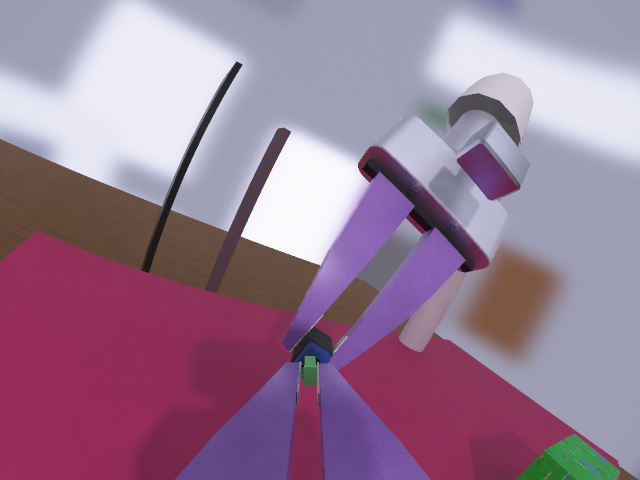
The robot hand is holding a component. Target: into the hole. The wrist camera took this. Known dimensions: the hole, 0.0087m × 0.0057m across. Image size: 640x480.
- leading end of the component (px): (309, 363)
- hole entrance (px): (311, 364)
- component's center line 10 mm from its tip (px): (310, 372)
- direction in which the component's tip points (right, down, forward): [-0.05, -0.01, 1.00]
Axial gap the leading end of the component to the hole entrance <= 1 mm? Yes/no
yes
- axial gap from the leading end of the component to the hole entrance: 0.9 mm
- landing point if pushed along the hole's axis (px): (309, 362)
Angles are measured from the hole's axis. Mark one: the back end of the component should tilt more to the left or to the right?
left
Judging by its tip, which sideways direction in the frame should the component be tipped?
Right
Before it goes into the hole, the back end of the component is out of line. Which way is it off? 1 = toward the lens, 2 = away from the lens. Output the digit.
1
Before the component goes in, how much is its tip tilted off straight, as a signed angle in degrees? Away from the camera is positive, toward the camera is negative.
+4.5°
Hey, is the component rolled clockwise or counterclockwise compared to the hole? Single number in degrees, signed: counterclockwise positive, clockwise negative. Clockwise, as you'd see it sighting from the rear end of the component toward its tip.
33.2
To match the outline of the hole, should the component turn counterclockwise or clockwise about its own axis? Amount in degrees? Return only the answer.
33.2° clockwise
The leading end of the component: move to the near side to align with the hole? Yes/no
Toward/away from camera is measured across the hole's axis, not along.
no
